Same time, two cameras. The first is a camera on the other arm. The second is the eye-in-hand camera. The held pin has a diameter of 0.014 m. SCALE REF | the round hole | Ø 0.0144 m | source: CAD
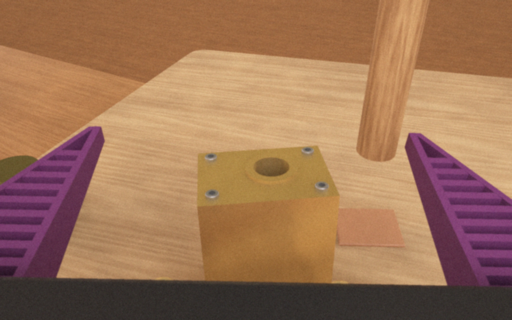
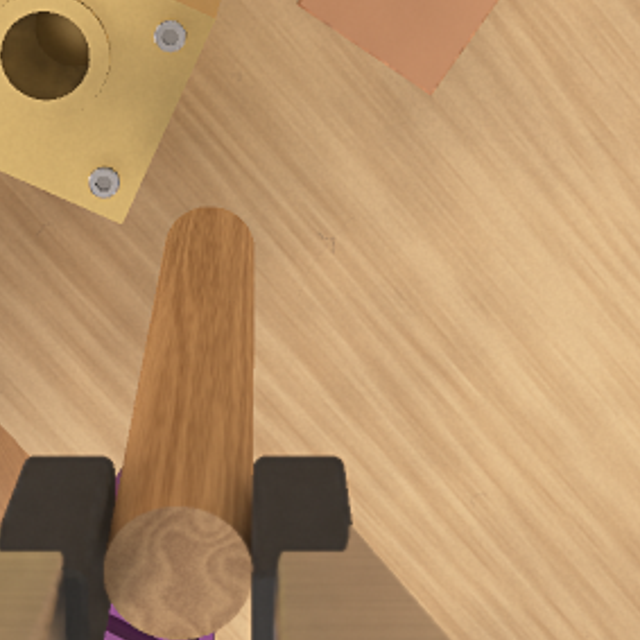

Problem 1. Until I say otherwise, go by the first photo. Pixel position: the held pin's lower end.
(375,150)
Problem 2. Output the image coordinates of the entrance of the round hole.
(271,166)
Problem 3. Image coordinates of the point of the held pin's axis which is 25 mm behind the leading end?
(387,87)
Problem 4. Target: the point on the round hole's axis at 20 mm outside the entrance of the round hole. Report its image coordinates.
(271,121)
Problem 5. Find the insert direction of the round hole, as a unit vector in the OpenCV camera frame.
[0.02, 0.85, 0.52]
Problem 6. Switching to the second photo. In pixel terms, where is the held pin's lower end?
(209,249)
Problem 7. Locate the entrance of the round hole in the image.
(45,56)
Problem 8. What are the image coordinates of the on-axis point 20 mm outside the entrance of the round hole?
(25,75)
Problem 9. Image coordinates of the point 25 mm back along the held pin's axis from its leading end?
(203,307)
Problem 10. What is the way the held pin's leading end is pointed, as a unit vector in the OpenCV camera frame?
[0.00, -0.25, 0.97]
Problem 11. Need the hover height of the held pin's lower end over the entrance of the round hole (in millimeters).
13.0
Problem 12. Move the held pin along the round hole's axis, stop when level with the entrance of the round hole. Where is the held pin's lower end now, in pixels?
(212,228)
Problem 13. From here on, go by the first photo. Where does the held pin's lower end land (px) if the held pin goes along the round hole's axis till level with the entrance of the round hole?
(371,180)
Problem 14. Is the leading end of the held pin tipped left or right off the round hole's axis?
left
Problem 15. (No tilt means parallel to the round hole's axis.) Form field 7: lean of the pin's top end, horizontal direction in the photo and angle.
Right, 2.1°
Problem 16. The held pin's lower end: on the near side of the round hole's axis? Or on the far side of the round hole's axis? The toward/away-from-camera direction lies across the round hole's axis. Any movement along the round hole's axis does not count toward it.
near side
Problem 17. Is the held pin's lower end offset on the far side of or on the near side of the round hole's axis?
near side
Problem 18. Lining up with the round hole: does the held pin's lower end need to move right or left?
left
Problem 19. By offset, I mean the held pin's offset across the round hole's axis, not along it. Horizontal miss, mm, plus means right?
38.6 mm
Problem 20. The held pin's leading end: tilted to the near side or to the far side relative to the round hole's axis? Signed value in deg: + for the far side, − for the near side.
+2.4
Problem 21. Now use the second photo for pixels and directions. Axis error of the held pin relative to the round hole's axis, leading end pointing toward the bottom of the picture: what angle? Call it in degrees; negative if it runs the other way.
-3.2
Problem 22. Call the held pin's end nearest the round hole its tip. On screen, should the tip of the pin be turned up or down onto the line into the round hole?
down
